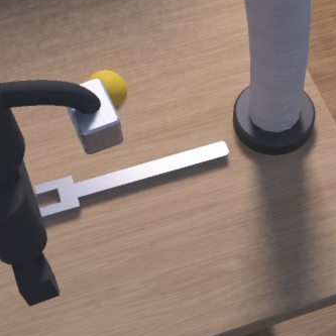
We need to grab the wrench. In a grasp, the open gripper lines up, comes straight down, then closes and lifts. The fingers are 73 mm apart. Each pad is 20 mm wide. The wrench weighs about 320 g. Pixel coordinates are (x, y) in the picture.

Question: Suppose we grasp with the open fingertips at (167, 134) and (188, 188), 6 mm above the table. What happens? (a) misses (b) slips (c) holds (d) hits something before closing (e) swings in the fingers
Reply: c
